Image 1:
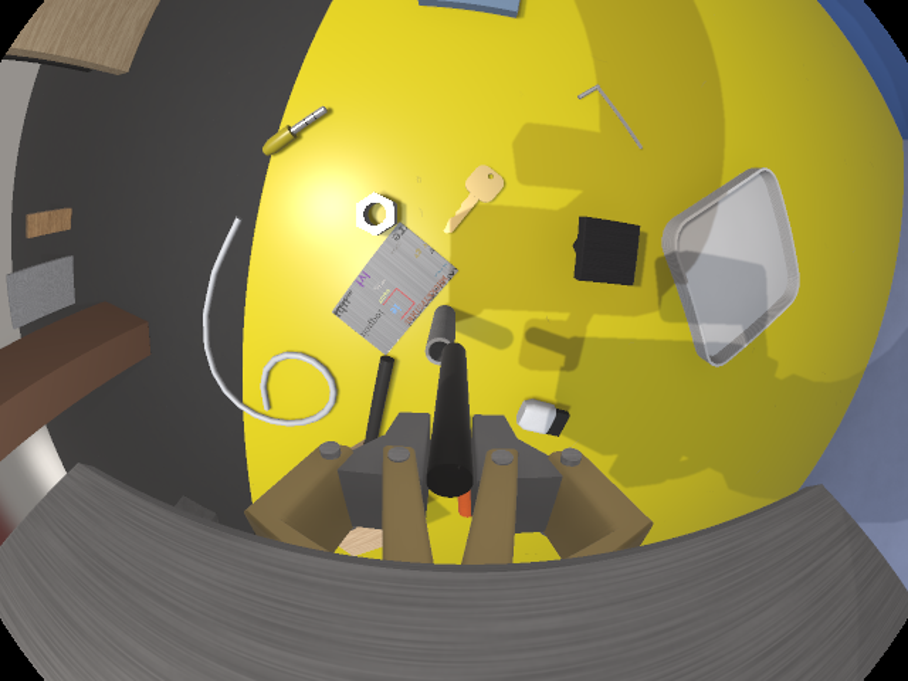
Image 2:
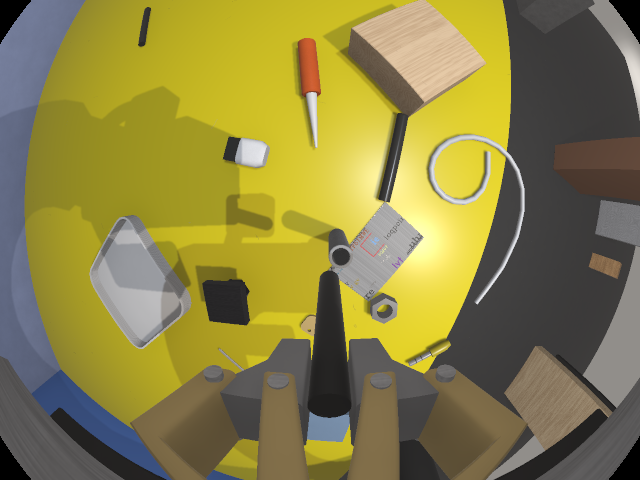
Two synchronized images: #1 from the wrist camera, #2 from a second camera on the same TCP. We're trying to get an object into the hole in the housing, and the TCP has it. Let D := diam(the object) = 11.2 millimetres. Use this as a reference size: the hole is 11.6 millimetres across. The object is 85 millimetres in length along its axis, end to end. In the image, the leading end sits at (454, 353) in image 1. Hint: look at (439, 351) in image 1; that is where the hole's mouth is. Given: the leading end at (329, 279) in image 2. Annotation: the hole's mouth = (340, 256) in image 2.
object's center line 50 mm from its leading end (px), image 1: (452, 407)
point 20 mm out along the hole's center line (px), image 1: (437, 367)
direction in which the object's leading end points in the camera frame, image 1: [0.01, -0.32, 0.95]
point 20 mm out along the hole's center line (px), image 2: (342, 266)
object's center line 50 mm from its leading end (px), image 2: (329, 330)
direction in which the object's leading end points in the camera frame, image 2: [0.03, -0.23, 0.97]
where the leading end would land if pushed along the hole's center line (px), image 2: (329, 268)
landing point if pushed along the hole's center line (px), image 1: (454, 338)

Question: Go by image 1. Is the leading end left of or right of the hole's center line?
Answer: right

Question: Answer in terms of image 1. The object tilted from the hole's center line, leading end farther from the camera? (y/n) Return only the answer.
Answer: yes

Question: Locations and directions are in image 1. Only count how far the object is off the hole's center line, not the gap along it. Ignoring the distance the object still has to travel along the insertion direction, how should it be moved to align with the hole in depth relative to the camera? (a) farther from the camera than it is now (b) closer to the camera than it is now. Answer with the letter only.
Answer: a

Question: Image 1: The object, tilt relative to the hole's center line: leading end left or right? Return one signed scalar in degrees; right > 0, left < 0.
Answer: 0.3

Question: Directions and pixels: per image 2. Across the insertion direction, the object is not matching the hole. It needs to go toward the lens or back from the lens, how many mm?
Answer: Toward the lens, 7.1 mm.

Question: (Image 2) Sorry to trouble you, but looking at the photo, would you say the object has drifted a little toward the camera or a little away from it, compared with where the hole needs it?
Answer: away

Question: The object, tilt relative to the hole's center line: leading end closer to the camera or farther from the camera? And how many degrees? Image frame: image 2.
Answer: closer, 1.8°

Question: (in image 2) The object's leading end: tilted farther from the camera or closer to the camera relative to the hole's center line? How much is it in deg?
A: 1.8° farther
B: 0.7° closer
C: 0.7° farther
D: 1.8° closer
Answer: D
